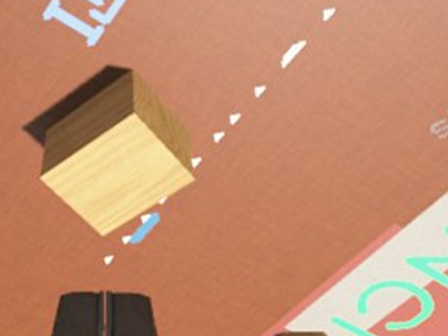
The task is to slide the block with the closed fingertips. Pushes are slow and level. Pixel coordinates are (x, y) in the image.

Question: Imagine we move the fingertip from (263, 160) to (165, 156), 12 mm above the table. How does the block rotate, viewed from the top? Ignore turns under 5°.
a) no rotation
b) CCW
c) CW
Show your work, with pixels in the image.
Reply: In the image, it goes mostly left.
The center of mass is at (117, 153).
The push's line passes through the center of mass.
Pushing left, through the center of mass, slides it with almost no turn.
Answer: a
